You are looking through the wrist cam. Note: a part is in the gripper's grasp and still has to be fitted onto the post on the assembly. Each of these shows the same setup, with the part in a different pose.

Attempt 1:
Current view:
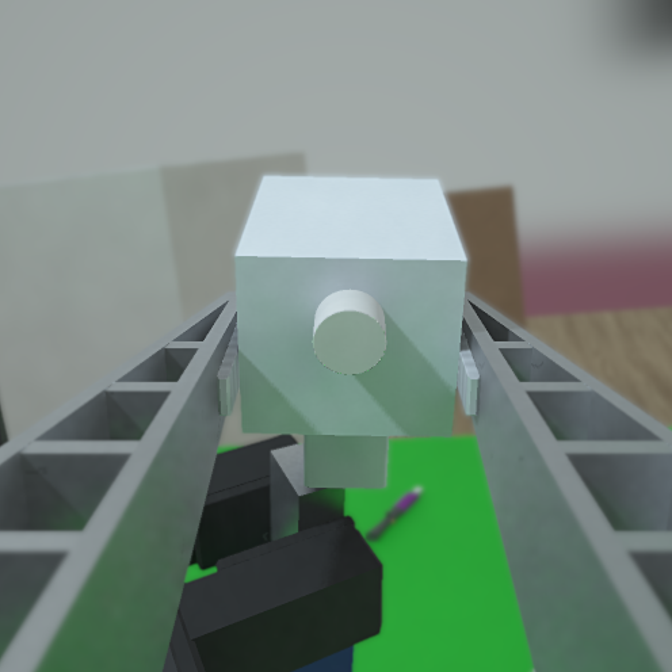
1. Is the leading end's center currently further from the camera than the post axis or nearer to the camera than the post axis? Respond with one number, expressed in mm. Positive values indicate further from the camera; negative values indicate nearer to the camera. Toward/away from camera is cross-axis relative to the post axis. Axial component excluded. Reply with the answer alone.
0.6
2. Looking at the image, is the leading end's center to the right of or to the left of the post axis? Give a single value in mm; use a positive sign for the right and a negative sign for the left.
6.0
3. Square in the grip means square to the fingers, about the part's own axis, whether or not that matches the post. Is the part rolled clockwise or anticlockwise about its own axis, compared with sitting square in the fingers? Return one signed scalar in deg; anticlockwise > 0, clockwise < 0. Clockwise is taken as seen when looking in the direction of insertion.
-0.1
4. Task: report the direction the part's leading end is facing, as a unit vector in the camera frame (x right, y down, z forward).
[-0.02, 0.92, 0.39]

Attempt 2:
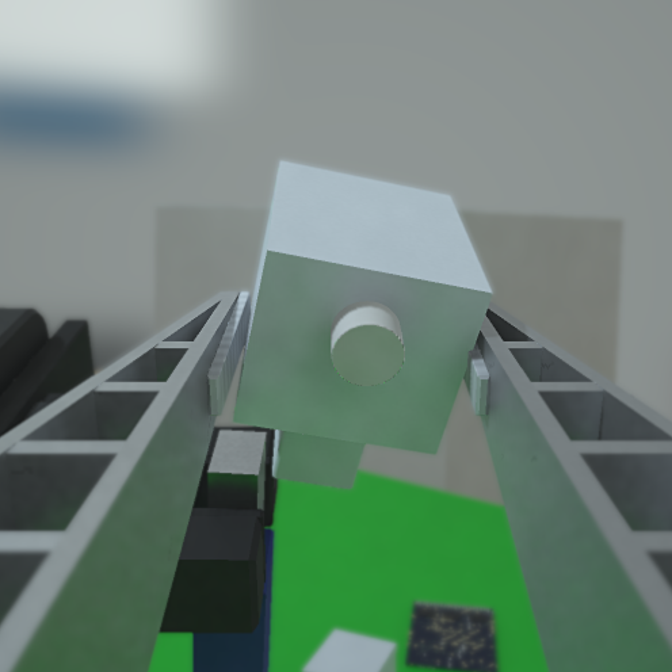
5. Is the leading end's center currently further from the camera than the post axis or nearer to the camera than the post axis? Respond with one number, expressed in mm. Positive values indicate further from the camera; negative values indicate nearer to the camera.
-3.3
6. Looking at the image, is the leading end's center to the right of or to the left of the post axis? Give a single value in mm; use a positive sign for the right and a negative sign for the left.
12.1
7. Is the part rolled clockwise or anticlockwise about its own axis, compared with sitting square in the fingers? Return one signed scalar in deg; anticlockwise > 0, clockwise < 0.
2.1
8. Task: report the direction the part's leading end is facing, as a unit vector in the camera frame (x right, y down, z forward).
[-0.22, 0.88, 0.42]

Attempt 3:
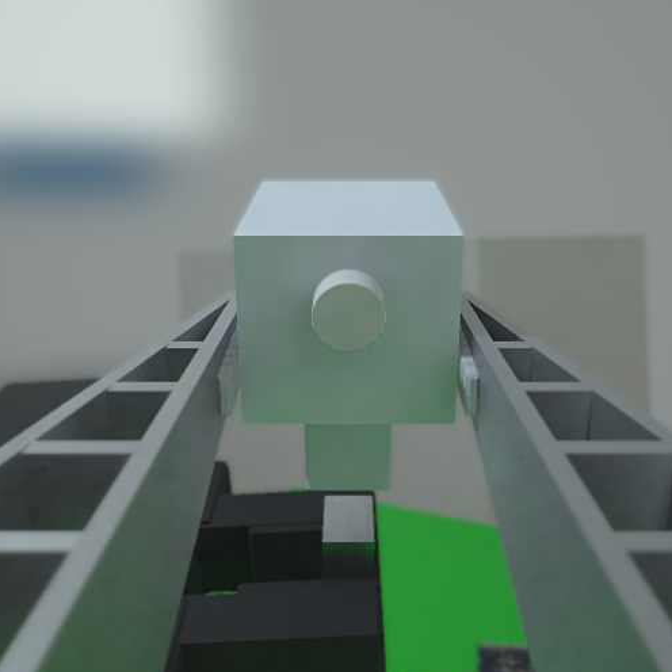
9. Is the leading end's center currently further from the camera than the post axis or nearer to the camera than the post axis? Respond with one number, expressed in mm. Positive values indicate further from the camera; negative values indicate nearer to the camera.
0.0
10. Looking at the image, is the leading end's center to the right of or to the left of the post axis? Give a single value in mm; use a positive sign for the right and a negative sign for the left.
0.0
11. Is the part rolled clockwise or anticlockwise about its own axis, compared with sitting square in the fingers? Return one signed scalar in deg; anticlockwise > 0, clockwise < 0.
0.0
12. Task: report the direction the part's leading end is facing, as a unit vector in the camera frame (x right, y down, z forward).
[0.00, 0.95, 0.30]

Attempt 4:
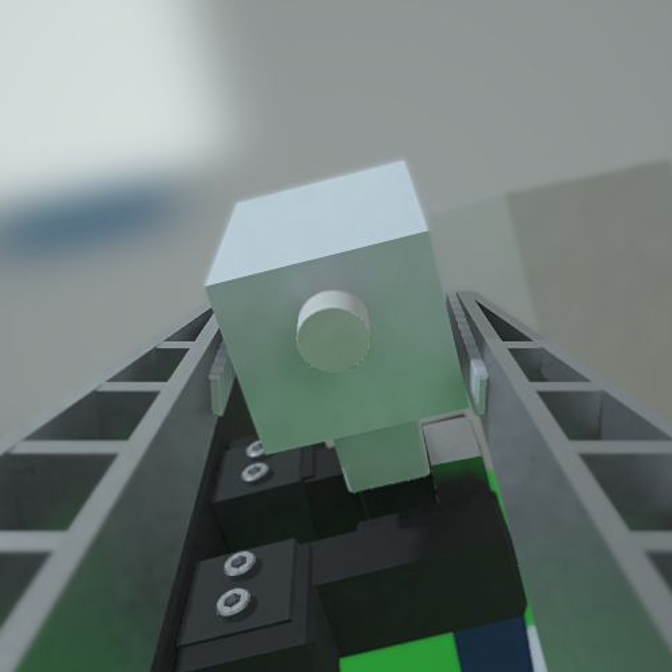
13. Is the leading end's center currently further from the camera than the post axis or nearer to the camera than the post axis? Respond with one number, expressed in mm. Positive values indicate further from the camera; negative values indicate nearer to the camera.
-1.4
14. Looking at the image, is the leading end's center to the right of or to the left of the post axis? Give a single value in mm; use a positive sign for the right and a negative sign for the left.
-10.5
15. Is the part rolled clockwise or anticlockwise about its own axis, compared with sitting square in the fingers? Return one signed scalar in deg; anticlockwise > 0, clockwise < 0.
1.1
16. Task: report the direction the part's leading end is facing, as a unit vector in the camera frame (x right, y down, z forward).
[0.25, 0.89, 0.37]

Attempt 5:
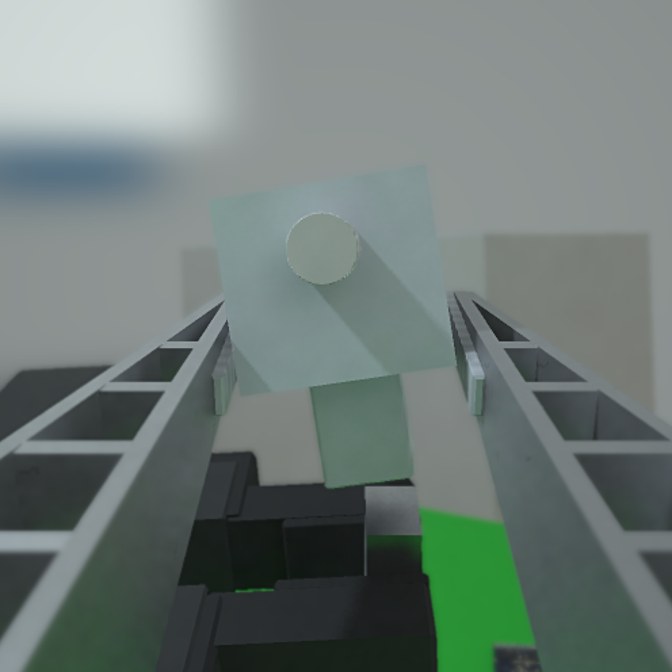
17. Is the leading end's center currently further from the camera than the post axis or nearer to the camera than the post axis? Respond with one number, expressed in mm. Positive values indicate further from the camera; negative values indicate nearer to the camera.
0.4
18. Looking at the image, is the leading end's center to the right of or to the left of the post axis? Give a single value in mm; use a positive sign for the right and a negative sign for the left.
-3.1
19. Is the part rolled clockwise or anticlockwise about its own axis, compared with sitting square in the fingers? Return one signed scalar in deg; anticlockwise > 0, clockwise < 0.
-4.2
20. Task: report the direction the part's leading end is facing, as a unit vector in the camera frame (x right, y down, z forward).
[0.15, 0.99, 0.01]

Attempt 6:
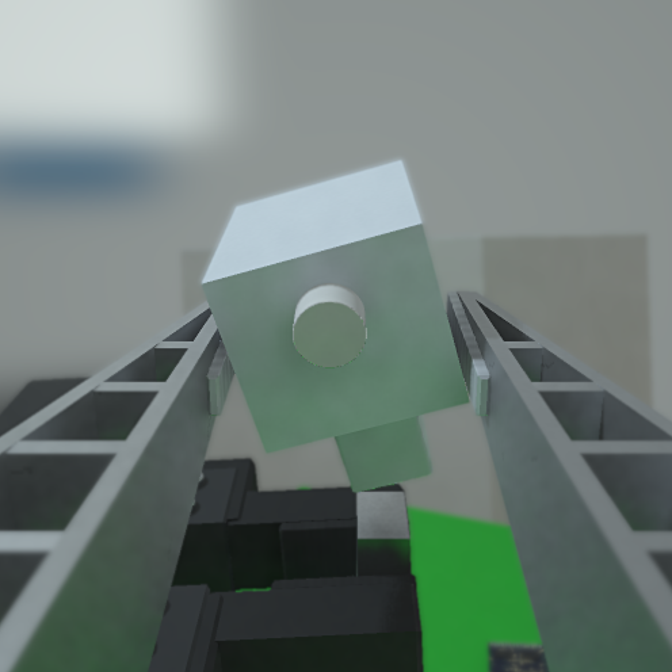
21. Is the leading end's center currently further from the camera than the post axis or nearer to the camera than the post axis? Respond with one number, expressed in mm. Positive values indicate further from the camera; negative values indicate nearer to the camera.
1.9
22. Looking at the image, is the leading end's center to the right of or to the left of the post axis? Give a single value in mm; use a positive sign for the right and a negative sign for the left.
1.1
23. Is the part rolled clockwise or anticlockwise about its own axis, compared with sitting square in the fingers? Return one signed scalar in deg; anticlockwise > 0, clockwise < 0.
0.5
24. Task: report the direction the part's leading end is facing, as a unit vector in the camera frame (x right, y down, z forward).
[0.28, 0.90, 0.34]

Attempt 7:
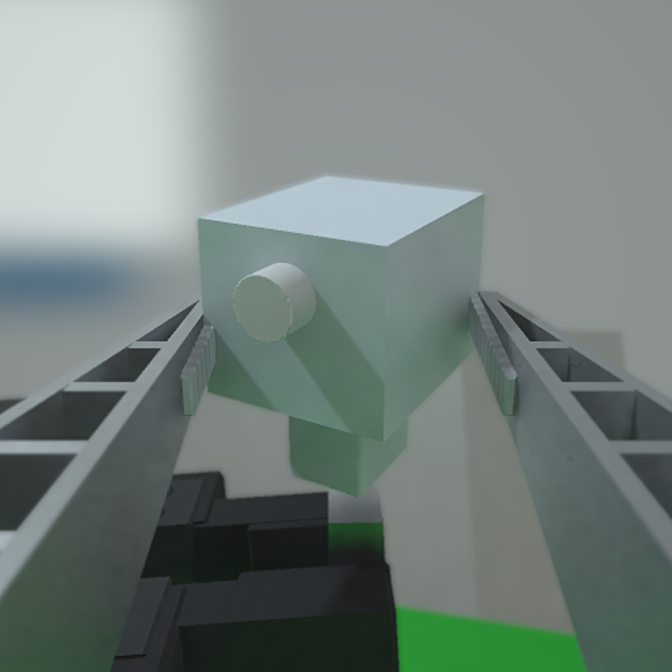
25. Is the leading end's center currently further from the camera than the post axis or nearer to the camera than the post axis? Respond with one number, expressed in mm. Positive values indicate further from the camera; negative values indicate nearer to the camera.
2.9
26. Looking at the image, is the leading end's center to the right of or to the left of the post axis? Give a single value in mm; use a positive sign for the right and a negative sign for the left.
-0.5
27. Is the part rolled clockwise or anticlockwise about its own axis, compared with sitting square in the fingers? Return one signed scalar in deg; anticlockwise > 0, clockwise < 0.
-29.1
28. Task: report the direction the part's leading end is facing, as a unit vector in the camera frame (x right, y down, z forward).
[0.00, 0.95, 0.30]
